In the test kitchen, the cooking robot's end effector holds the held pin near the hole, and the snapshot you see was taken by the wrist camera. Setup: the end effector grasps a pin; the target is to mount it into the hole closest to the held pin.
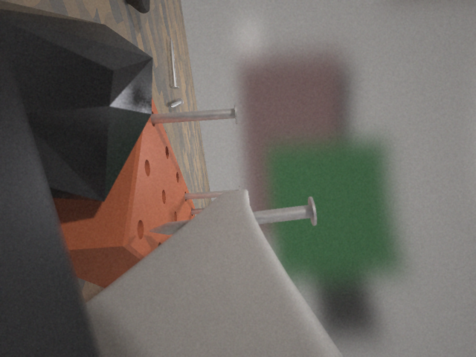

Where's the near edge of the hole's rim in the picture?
(137, 229)
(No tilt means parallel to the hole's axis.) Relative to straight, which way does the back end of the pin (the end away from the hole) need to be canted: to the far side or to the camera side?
Far side
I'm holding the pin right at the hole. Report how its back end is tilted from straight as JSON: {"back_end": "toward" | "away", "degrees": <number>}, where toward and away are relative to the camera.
{"back_end": "toward", "degrees": 5}
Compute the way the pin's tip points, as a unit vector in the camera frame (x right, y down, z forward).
[-0.99, 0.13, 0.08]
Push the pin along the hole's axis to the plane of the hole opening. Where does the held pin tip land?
(139, 231)
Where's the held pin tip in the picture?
(149, 230)
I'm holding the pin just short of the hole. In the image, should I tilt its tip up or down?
Up
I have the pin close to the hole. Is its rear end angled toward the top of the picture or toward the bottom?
Top
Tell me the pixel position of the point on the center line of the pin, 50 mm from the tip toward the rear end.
(263, 217)
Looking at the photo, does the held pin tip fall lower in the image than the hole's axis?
Yes
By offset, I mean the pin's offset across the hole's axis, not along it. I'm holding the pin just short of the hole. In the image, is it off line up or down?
down
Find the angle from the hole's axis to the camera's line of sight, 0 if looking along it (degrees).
71°
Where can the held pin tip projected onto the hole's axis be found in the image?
(150, 228)
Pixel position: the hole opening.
(140, 229)
